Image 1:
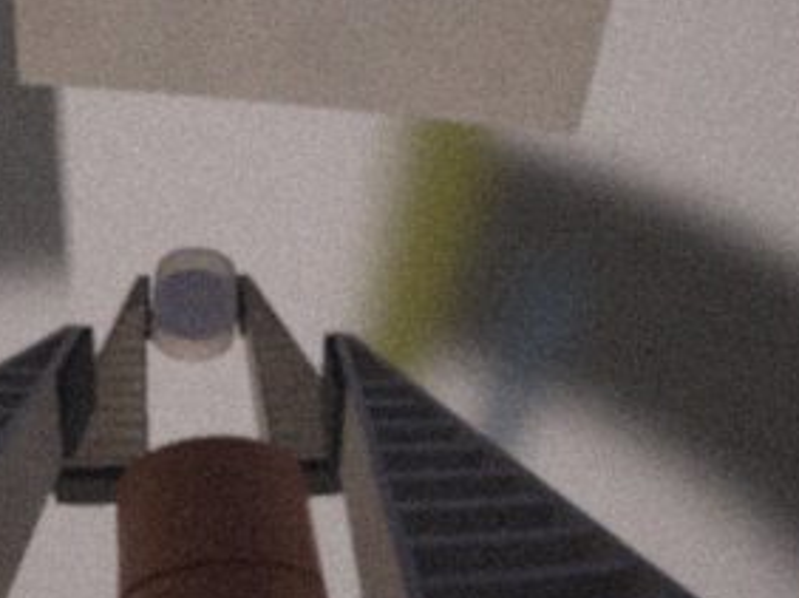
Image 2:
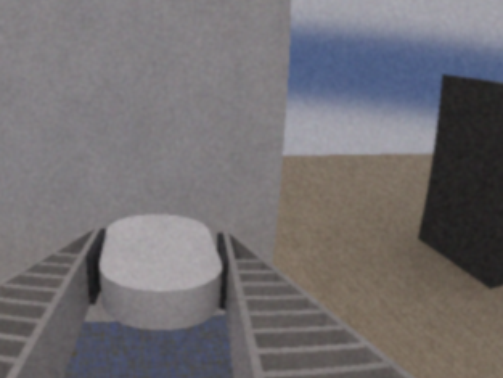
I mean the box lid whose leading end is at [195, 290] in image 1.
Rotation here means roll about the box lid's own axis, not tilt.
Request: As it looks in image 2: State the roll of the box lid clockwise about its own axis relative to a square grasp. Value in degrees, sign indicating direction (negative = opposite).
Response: -6
